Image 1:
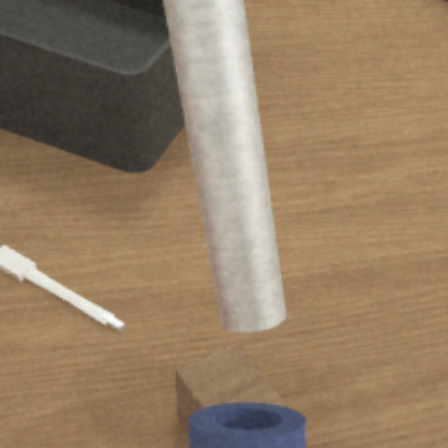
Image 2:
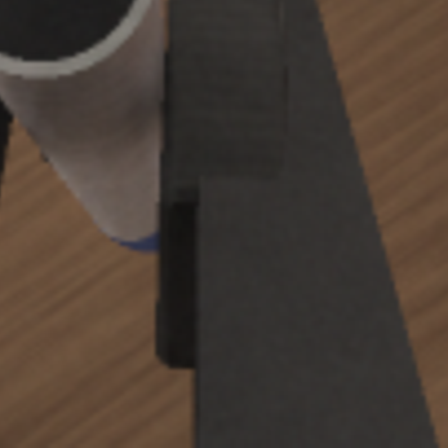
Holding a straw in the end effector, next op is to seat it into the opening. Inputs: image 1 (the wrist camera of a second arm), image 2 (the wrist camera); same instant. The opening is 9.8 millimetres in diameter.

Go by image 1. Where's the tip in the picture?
[253, 318]
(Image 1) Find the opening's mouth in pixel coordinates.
[247, 418]
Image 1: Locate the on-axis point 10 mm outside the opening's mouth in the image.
[248, 349]
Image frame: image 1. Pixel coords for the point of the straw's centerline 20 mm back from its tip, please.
[230, 170]
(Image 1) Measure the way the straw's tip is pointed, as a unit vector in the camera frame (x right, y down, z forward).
[0.12, 0.90, 0.43]
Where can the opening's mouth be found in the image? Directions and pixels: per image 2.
[151, 175]
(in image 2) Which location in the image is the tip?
[129, 195]
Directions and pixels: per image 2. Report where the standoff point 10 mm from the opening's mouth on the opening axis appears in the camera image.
[142, 194]
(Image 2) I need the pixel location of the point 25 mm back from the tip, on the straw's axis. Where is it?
[123, 177]
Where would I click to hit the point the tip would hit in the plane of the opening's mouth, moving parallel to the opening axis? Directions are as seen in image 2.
[143, 167]
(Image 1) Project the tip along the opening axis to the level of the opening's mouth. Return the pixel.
[251, 421]
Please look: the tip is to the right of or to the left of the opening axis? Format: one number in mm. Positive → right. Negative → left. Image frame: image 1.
0.6
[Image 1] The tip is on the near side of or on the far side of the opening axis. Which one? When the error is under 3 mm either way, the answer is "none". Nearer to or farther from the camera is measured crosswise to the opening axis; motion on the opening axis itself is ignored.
none
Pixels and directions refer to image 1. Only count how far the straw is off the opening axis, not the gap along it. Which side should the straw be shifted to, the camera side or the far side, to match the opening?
The far side, 1.1 mm.
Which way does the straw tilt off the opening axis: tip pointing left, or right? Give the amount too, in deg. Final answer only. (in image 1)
9° right
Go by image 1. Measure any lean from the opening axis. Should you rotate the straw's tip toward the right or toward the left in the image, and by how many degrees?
Toward the left, 9°
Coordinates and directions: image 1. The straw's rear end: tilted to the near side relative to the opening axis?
Yes
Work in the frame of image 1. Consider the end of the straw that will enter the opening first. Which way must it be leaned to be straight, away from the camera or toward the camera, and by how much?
Toward the camera, 13°
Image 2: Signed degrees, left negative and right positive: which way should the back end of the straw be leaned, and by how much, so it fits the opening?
-4°
